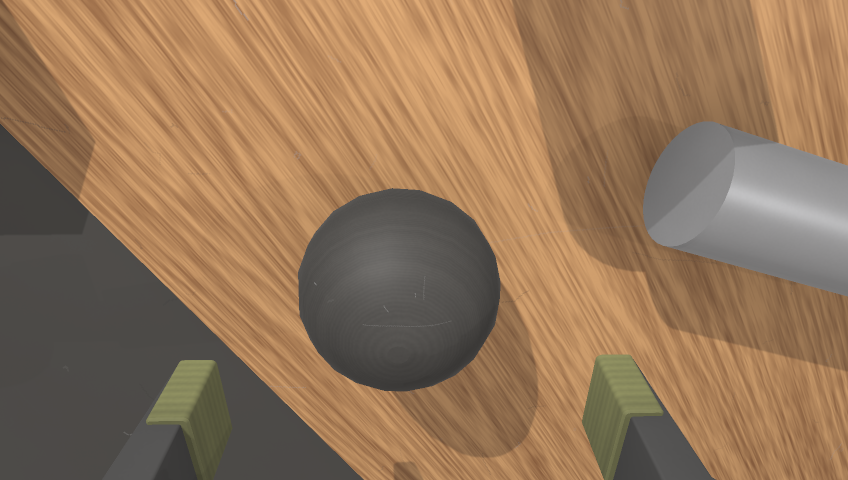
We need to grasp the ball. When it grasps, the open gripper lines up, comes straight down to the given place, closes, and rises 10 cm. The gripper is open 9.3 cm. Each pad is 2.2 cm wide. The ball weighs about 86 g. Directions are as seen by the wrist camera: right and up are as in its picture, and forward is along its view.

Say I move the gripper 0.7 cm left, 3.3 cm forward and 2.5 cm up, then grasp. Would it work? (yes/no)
yes
